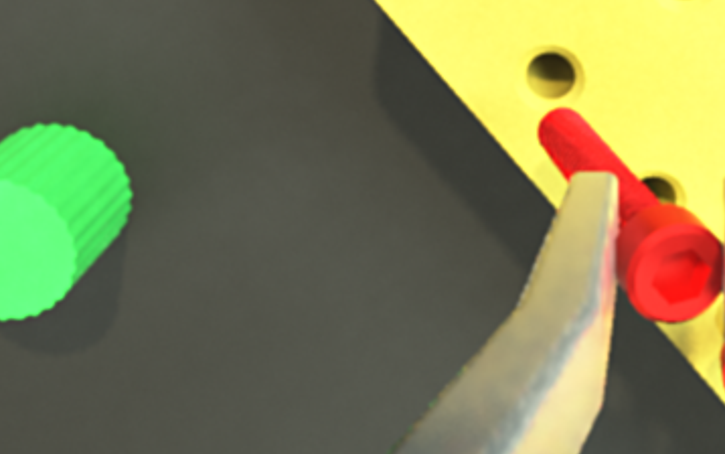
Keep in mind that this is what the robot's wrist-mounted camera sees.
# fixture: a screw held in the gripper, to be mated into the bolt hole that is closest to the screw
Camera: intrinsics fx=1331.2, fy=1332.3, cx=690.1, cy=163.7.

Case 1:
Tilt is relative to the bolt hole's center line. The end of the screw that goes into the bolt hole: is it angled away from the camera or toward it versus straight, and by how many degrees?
Away from the camera, 4°
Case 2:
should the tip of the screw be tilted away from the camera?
no
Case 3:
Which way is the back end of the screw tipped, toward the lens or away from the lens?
Toward the lens
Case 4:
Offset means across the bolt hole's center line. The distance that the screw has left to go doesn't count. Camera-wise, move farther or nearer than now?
Nearer
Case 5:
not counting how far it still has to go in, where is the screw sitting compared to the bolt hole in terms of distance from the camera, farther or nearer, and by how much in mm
farther, 1.7 mm
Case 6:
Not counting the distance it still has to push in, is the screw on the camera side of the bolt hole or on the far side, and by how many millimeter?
On the far side, 1.7 mm.
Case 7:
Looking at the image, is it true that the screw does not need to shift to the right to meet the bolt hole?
Yes
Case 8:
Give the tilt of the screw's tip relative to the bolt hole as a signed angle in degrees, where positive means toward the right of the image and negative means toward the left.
-16°
